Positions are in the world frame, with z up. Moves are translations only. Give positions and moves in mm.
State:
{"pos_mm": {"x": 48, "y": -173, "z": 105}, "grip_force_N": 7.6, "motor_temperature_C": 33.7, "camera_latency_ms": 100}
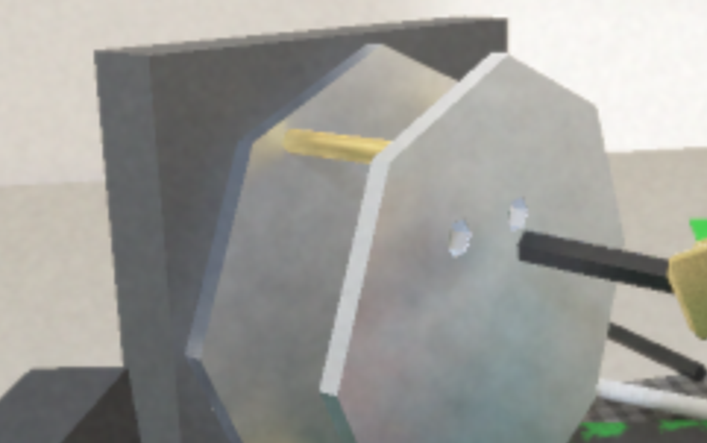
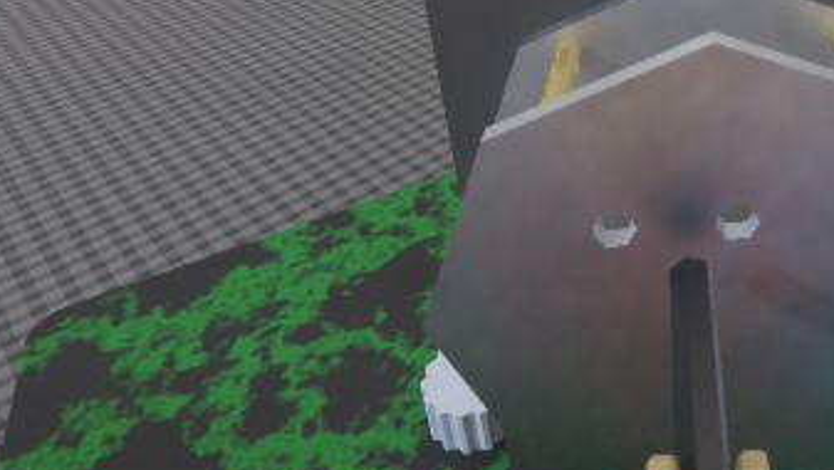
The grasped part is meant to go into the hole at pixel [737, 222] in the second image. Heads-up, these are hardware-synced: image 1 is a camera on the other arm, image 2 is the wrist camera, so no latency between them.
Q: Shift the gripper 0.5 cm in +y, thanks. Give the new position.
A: {"x": 48, "y": -168, "z": 105}
